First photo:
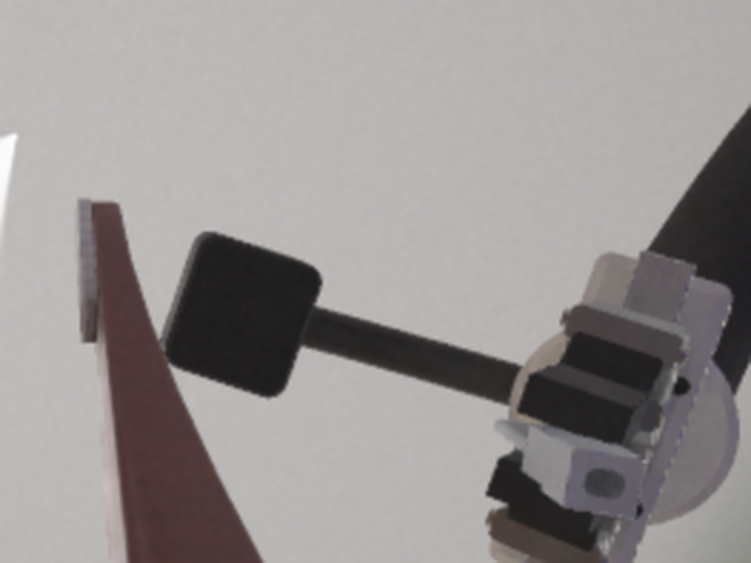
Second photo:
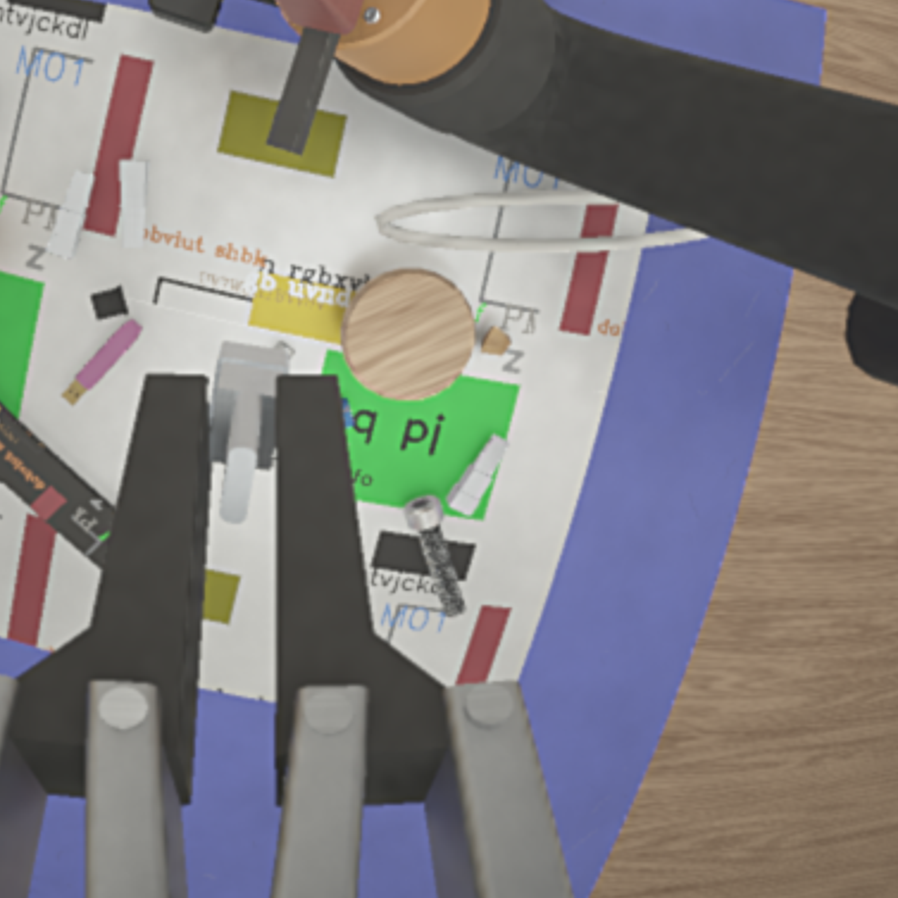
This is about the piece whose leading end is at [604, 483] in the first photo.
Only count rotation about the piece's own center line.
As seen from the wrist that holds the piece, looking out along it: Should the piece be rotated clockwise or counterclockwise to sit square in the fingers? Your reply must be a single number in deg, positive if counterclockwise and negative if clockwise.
9
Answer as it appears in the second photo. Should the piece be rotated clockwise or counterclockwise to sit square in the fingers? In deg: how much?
9° counterclockwise
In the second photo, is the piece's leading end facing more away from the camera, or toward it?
Away
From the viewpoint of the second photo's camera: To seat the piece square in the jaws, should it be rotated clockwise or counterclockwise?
Counterclockwise
